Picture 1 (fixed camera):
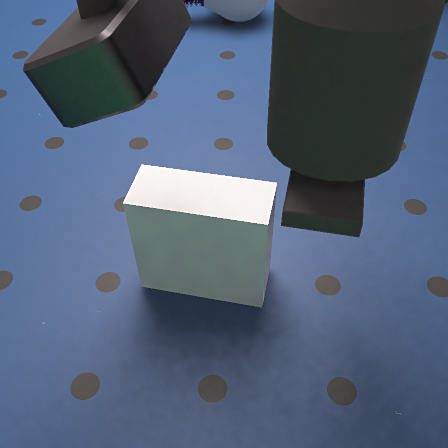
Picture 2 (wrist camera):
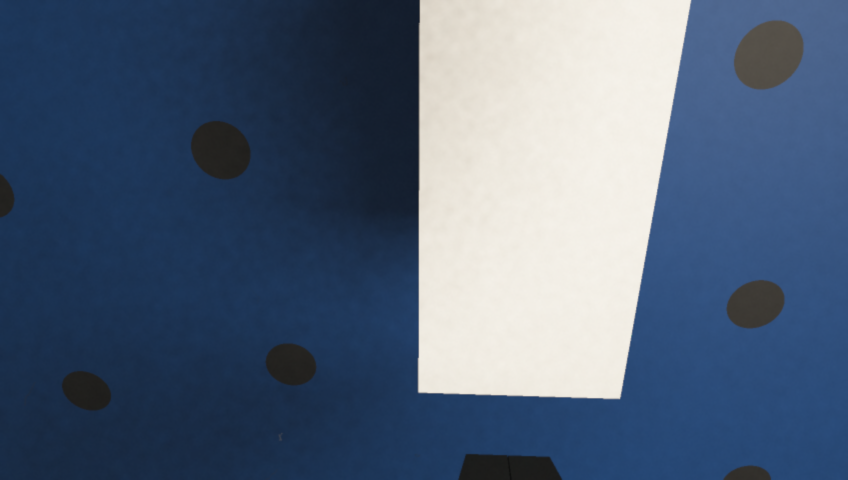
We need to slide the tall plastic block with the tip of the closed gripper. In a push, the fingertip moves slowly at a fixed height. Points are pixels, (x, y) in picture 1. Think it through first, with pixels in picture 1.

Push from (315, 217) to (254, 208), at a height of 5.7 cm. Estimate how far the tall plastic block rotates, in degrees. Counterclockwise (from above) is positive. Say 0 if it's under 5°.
Center of mass: (204, 238)
The line of the push goes through the center of mass.
That leaves almost no lever to turn it.
Answer: 0
